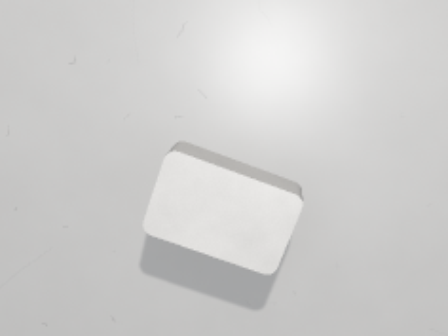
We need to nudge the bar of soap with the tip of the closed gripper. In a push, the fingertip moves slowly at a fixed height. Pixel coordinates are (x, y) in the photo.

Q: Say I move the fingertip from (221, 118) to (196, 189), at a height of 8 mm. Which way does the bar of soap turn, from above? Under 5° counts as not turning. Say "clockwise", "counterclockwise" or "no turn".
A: counterclockwise
